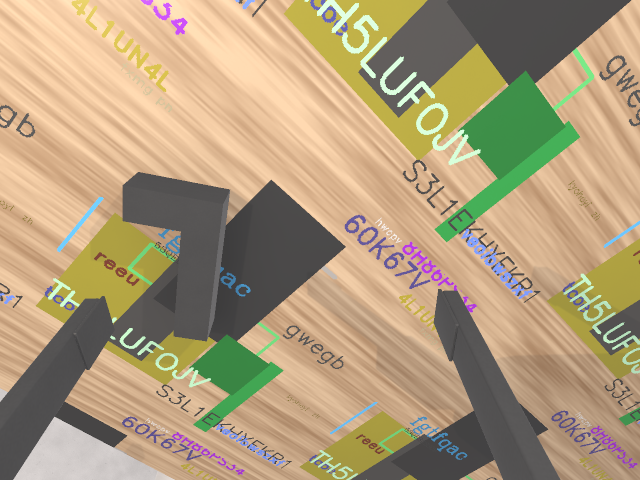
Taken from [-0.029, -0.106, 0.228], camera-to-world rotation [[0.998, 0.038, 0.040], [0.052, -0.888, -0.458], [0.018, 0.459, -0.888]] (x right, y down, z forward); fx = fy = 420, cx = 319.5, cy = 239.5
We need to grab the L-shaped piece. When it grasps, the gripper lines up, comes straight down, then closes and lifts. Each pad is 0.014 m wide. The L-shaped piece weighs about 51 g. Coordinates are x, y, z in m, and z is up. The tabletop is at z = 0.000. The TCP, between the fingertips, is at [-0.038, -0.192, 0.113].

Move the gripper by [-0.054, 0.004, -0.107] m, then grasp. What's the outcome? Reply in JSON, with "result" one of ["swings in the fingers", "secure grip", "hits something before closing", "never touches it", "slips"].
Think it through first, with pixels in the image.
Open fingertips: [91, 185] and [289, 181]
Their height above the table: 0.005 m
Way in: clear.
The fingers overlap it by 0.016 m from their tips.
They meet a corner or a slope.
That's too steep for friction to hold.
Answer: {"result": "slips"}
